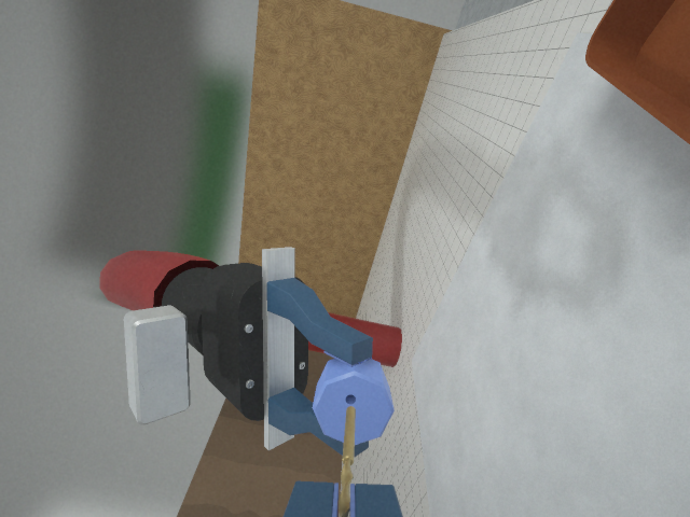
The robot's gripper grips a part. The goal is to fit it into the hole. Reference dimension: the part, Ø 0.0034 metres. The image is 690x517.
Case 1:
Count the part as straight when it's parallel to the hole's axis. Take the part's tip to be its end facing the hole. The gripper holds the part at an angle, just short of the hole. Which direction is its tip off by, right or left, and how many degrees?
Right, 2 degrees

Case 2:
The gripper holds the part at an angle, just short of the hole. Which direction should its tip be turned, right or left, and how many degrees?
Left, 2 degrees

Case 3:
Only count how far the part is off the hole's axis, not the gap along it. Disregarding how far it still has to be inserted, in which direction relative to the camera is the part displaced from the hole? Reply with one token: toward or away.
toward
